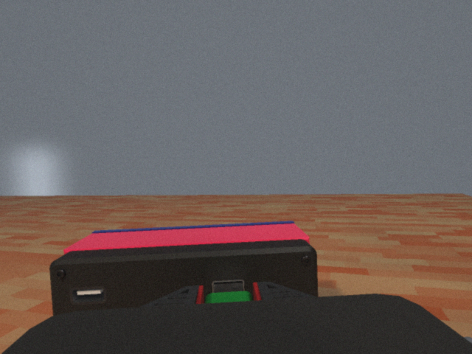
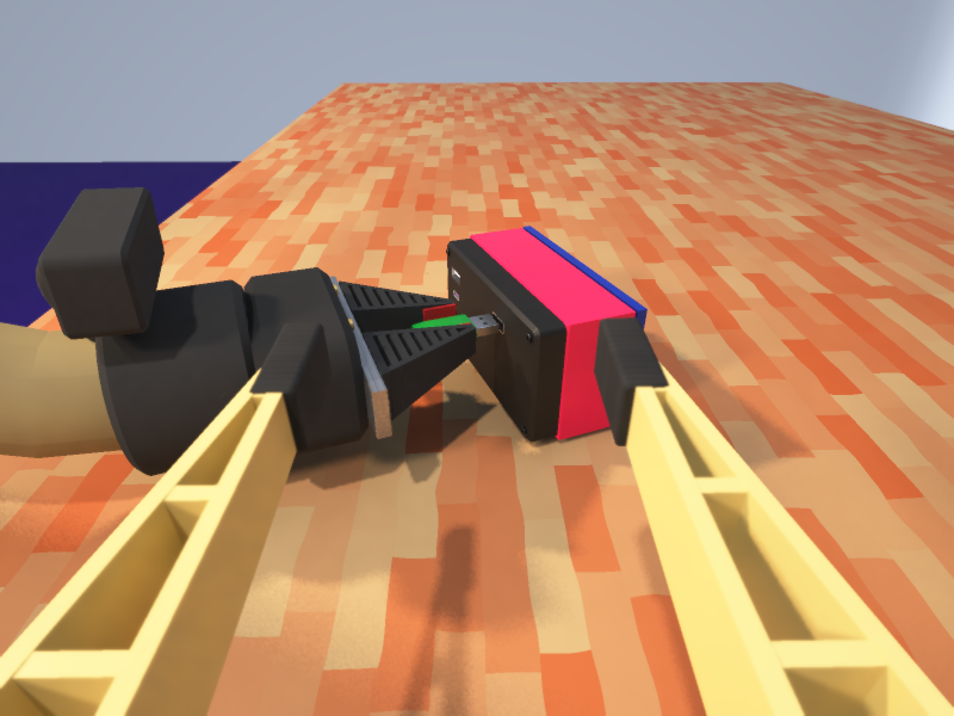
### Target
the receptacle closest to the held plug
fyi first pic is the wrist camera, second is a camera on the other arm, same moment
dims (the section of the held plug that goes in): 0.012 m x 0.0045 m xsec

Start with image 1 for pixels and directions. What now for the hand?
It's lined up and straight, so slide it straight in.
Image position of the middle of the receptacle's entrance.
[228, 287]
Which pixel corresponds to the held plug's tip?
[228, 288]
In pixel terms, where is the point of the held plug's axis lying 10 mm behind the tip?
[228, 299]
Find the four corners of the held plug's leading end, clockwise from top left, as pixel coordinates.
[213, 284], [242, 282], [242, 293], [214, 294]
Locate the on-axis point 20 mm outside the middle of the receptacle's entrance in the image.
[229, 309]
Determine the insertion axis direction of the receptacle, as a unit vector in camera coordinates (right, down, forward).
[-0.04, -0.05, 1.00]
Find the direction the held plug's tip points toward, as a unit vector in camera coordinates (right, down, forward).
[-0.04, -0.05, 1.00]
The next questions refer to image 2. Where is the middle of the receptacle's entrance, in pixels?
[498, 322]
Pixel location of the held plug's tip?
[494, 323]
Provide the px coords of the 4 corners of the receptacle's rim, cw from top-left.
[492, 312], [503, 324], [503, 333], [492, 321]
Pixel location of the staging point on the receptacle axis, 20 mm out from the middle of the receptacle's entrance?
[458, 330]
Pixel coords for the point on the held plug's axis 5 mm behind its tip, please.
[484, 324]
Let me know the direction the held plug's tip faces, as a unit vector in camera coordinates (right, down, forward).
[0.93, -0.19, 0.31]
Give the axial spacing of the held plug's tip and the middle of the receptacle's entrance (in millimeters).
2.0
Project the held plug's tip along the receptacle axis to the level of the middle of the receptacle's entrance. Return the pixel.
[498, 322]
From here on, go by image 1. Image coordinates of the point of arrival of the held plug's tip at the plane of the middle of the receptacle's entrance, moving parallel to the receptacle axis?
[228, 286]
